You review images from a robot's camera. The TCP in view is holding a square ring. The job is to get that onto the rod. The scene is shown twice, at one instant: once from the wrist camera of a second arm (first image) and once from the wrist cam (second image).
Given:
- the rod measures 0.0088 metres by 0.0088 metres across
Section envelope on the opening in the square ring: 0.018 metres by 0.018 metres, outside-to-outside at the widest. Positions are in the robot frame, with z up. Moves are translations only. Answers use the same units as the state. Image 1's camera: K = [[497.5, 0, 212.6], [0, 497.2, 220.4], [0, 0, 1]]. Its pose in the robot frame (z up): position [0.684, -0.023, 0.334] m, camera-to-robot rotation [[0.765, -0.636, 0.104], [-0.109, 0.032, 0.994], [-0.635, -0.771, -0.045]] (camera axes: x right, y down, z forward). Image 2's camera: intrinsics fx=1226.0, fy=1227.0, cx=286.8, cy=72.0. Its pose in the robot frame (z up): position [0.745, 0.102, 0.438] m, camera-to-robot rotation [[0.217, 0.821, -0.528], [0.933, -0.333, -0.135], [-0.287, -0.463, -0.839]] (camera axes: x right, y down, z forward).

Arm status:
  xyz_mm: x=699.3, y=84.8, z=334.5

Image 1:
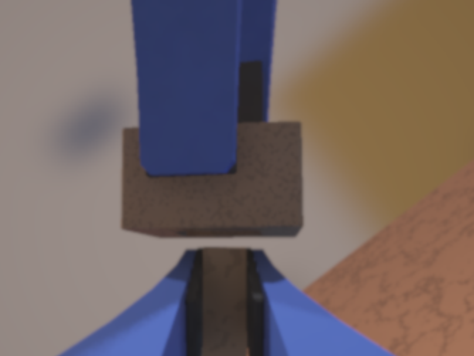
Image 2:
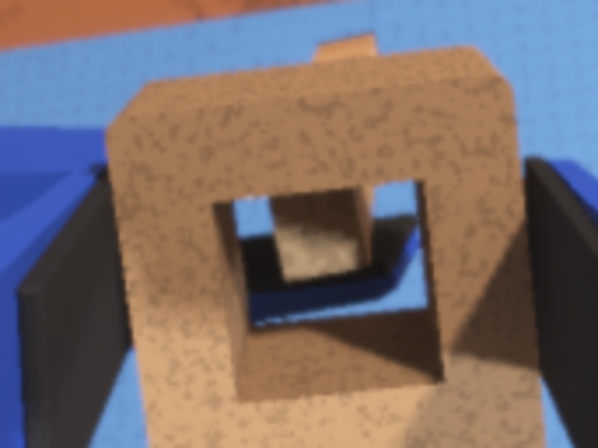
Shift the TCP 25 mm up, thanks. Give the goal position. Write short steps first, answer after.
Now at x=699.3, y=84.8, z=334.5
Move by x=0.0, y=0.0, z=25.0
x: 699.3 + 0.0 = 699.3
y: 84.8 + 0.0 = 84.8
z: 334.5 + 25.0 = 359.5
=> x=699.3, y=84.8, z=359.5
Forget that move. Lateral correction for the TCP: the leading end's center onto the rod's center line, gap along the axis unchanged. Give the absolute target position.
x=699.9, y=83.3, z=334.0
